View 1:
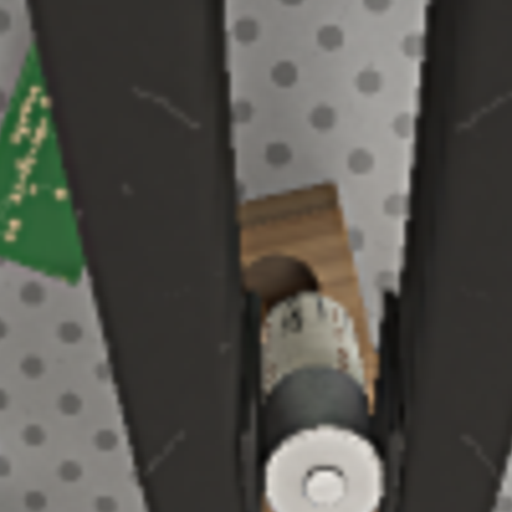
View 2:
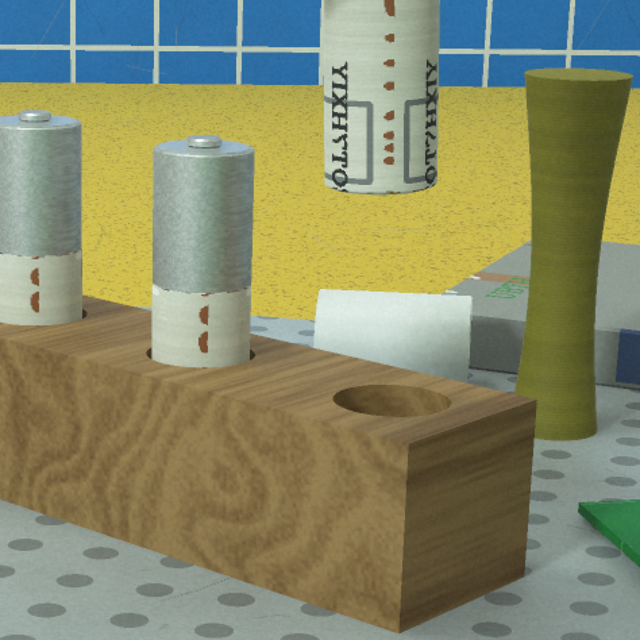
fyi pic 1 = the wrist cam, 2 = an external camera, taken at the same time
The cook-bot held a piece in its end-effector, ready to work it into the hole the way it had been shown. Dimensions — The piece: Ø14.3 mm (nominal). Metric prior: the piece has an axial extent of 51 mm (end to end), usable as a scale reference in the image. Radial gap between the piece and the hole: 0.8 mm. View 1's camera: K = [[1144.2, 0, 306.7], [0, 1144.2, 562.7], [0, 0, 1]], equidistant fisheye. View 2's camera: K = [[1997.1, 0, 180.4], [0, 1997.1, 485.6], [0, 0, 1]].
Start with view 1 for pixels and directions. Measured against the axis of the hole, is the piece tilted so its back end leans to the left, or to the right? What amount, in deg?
Right, 2 deg
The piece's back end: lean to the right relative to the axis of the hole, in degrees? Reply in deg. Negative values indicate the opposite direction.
2
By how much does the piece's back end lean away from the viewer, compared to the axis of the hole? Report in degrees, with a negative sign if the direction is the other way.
1
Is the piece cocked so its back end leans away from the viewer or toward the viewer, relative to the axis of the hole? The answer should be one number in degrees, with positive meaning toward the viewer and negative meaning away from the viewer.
-1
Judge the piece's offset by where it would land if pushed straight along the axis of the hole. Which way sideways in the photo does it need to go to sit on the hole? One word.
left
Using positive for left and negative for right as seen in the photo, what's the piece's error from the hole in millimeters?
-5.5 mm
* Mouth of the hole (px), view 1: (277, 296)
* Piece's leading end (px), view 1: (308, 337)
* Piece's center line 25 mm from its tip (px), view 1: (315, 399)
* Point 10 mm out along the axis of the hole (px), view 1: (275, 312)
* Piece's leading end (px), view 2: (380, 185)
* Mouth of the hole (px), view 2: (391, 400)
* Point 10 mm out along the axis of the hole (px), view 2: (395, 327)
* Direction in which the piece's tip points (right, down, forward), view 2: [0.03, 0.95, 0.32]
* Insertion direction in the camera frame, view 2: [-0.01, 0.95, 0.31]
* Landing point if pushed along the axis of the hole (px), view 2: (370, 410)
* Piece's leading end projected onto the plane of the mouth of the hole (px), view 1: (308, 283)
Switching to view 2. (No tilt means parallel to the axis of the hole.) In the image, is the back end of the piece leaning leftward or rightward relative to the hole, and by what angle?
Leftward, 2°
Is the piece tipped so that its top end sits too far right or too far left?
left
